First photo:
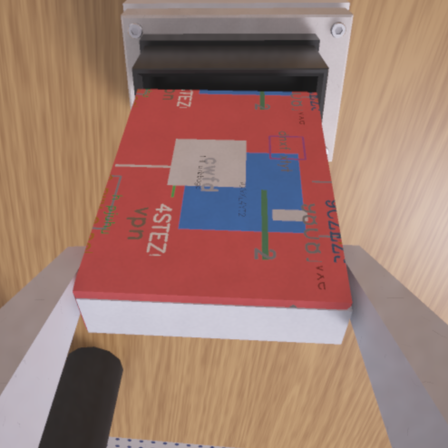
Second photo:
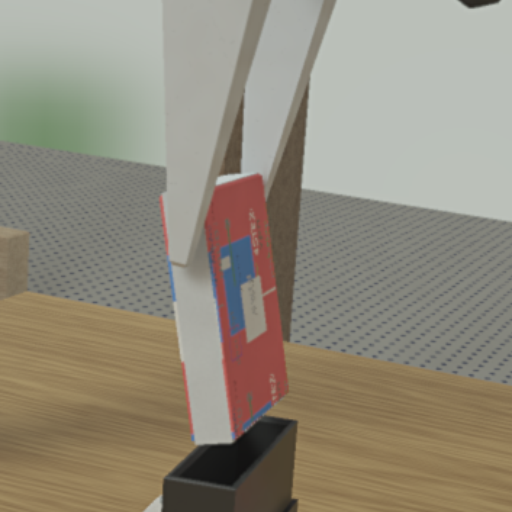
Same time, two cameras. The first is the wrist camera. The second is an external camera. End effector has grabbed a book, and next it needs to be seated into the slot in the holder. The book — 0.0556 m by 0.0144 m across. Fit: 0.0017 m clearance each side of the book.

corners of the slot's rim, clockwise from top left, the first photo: [141, 77], [319, 77], [313, 128], [145, 128]
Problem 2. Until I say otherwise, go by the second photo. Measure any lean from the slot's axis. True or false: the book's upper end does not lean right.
true
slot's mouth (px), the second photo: [235, 446]
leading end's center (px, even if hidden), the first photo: [226, 108]
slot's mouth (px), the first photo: [229, 103]
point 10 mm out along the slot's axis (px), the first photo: [229, 114]
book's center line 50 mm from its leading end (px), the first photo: [217, 218]
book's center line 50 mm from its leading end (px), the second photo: [225, 271]
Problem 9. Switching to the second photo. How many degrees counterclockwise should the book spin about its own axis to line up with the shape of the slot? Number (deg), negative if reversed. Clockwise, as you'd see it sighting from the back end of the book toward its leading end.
0
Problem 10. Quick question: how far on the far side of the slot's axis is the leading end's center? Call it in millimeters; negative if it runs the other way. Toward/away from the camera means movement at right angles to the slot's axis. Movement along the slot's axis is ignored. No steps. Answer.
0.5
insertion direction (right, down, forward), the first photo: [0.02, -0.55, 0.83]
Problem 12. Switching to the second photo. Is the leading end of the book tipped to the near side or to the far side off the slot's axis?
near side
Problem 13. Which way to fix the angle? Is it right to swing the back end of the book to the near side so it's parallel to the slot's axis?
yes
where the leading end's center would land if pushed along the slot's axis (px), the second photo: [241, 446]
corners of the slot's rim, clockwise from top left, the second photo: [176, 474], [239, 413], [287, 421], [229, 484]
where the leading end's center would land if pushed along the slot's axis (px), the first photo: [226, 98]
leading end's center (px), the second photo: [243, 418]
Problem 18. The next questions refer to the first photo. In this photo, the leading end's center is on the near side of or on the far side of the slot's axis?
near side
